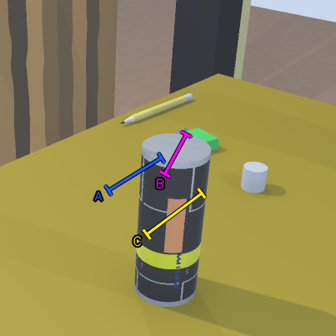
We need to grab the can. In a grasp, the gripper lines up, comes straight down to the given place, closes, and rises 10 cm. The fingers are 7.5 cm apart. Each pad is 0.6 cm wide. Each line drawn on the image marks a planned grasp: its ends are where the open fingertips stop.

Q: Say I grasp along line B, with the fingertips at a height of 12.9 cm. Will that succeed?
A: Yes.
